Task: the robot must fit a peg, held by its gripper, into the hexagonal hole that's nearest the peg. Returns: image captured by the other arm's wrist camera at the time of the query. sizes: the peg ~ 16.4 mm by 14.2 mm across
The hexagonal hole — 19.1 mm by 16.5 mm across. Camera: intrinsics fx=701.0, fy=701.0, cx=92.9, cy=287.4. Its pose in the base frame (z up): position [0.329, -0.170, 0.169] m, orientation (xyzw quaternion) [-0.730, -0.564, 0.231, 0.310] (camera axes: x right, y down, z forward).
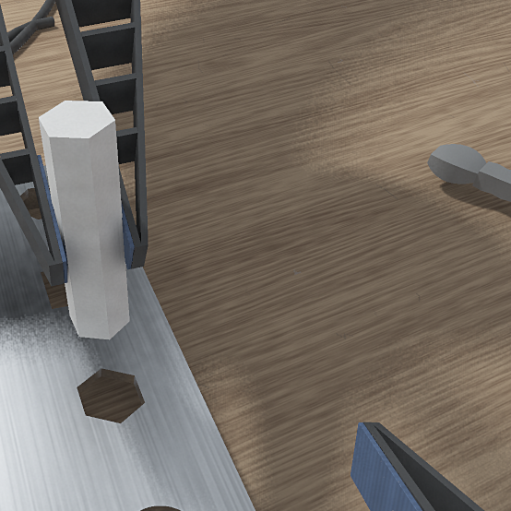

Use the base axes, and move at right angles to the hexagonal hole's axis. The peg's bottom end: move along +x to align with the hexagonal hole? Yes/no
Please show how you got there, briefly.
Move right ≈ 3.7 mm, along [0.30, 0.96, 0.00]
Move to the far side ≈ -13.4 mm, along [-0.96, 0.30, 0.00]
x: 3.7 × 0.3 + -13.4 × -0.96 = 14.0 mm
Answer: Yes

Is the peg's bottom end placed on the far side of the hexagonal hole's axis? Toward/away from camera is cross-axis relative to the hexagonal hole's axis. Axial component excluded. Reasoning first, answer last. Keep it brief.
Tip at [99, 318], hexagonal hole at [110, 394]
Gap along the axis ≈ 15.7 mm
Pushed straight in, it lands at [98, 356]
Its miss has a component of 38.2 px to the far side
Scale that way ≈ 2.85 px/mm
Offset = 38.2 / 2.85 = 13.4 mm
Answer: Yes

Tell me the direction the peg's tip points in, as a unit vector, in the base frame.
[0.03, 0.09, -1.00]

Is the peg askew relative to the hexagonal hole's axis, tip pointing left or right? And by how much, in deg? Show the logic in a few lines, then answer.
Tip at [99, 318]
50 mm back along its center line: [81, 162]
If it were straight, that would be at [103, 161]
The difference has a component of 22.2 px left
At about 4.59 px/mm, that's 22.2 / 4.59 = 4.8 mm
Its tail end leans asin(4.8 / 50) = 6° that way, so its tip points right
Answer: Right, 6 degrees

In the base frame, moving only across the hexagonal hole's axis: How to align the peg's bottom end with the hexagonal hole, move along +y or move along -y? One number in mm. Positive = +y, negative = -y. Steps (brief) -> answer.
Move right ≈ 3.7 mm, along [0.30, 0.96, 0.00]
Move to the far side ≈ -13.4 mm, along [-0.96, 0.30, 0.00]
y: 3.7 × 0.96 + -13.4 × 0.3 = -0.5 mm
Answer: -0.5

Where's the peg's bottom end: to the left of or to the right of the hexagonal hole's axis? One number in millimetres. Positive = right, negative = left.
-3.7

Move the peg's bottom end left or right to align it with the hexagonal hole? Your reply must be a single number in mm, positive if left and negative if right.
-3.7
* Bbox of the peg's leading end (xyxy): [70, 298, 128, 339]
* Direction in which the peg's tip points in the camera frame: [0.08, 0.71, 0.70]
